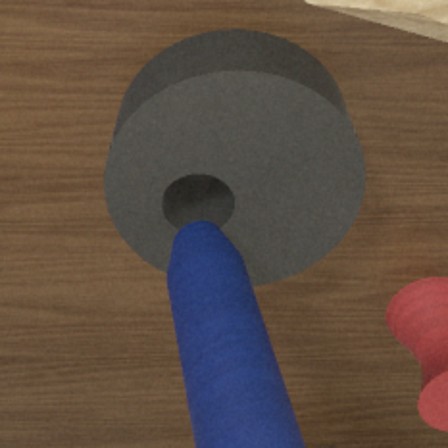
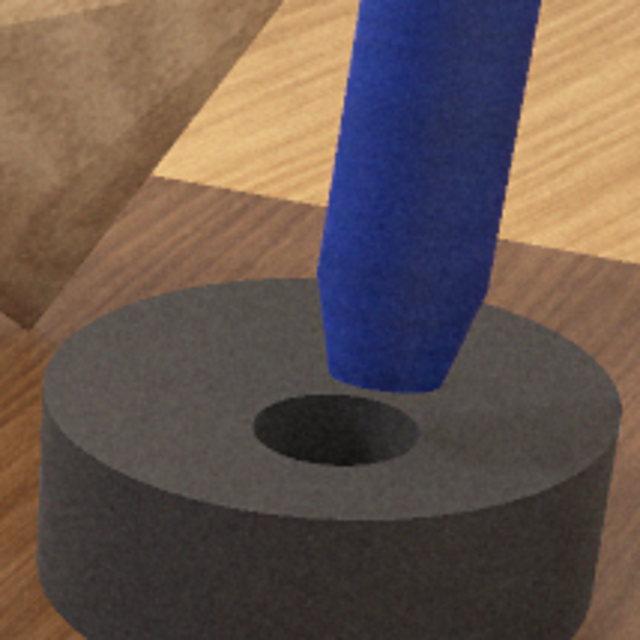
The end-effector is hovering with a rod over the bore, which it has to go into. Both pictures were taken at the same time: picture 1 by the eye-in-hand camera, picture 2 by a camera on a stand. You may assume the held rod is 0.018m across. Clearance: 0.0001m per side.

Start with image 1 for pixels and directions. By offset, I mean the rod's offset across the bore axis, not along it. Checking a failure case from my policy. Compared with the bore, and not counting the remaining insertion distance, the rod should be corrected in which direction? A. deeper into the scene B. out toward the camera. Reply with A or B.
B

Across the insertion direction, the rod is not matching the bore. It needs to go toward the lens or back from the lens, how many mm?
Toward the lens, 5.0 mm.

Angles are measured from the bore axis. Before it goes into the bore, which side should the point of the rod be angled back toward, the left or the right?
It should be angled back toward the right.

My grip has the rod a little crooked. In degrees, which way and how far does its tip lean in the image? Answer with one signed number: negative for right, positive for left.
11.2°
